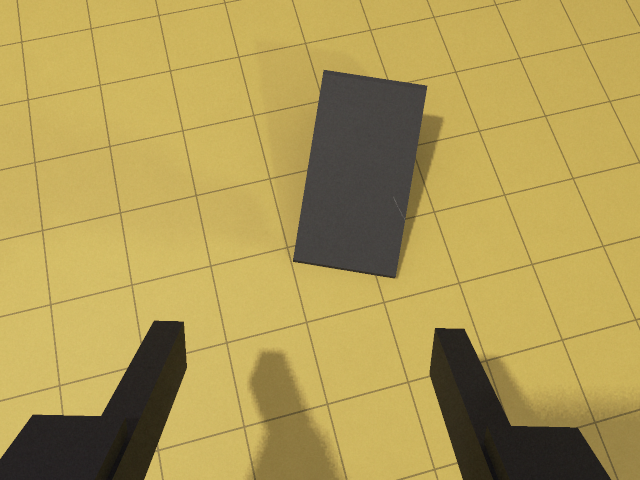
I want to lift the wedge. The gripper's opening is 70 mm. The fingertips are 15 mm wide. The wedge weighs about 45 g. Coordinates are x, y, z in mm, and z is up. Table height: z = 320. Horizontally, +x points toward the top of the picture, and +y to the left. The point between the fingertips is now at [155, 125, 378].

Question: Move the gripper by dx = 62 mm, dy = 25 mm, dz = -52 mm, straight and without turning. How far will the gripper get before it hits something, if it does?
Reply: About 76 mm

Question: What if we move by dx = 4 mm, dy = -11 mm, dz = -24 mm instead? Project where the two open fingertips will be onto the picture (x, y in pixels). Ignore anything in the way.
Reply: [237, 341] and [449, 347]

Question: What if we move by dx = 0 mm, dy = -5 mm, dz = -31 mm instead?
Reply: [221, 356] and [427, 362]

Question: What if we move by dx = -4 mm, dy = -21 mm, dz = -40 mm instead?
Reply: [269, 370] and [467, 374]

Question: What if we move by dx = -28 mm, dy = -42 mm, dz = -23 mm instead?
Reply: [329, 444] and [554, 450]
